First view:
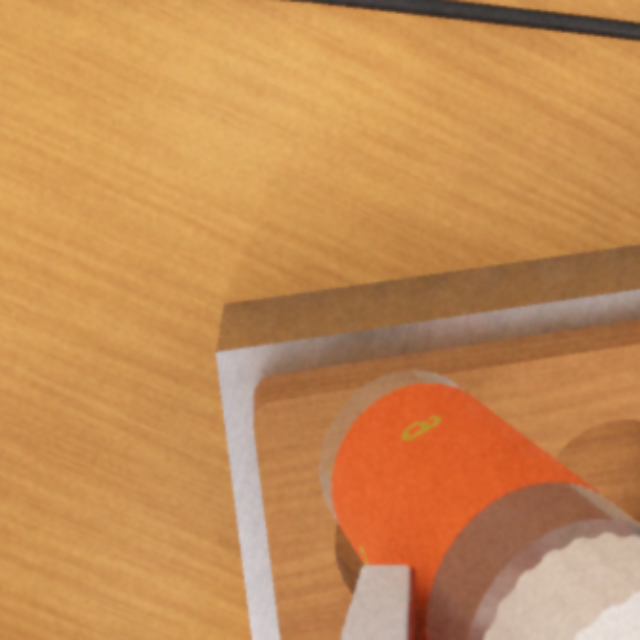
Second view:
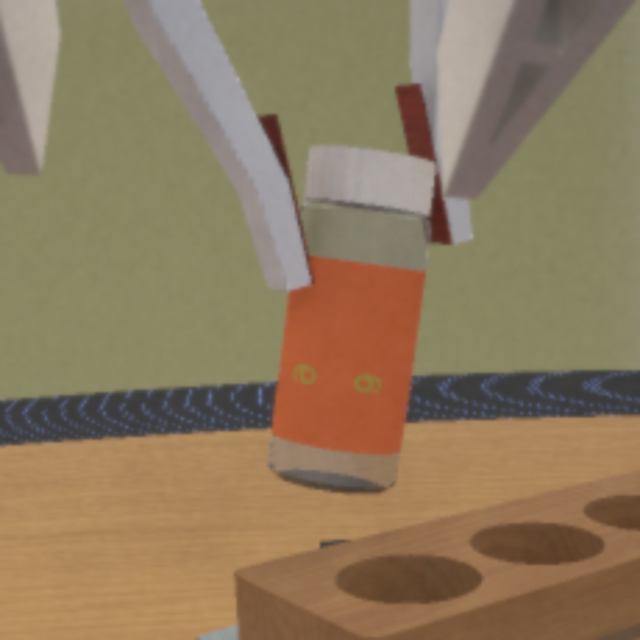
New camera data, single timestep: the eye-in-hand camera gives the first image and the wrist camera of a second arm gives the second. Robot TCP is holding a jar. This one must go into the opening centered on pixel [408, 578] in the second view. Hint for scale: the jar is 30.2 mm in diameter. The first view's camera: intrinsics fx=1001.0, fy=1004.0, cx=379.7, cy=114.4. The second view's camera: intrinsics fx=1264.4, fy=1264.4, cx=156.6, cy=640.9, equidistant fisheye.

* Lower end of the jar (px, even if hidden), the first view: (401, 454)
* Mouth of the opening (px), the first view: (421, 538)
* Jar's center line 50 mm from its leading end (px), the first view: (535, 598)
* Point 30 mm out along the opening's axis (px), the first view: (451, 622)
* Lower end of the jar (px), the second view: (330, 481)
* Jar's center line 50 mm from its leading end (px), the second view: (359, 267)
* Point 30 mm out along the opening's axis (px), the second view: (406, 447)
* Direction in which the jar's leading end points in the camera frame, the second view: [-0.11, 0.94, 0.31]
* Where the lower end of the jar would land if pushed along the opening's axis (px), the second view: (333, 555)
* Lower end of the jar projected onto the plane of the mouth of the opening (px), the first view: (387, 418)

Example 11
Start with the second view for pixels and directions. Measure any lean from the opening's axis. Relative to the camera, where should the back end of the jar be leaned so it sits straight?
Toward the camera

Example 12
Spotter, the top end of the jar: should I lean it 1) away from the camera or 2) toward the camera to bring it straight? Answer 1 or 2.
2

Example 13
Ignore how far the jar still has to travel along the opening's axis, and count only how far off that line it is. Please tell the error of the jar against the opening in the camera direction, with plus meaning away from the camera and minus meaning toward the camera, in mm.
+17 mm

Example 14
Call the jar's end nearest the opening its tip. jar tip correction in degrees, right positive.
10

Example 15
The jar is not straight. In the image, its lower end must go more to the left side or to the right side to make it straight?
right

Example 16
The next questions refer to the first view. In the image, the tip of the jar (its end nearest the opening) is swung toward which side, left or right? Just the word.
left

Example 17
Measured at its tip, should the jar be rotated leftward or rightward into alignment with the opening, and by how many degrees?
Rightward, 11°
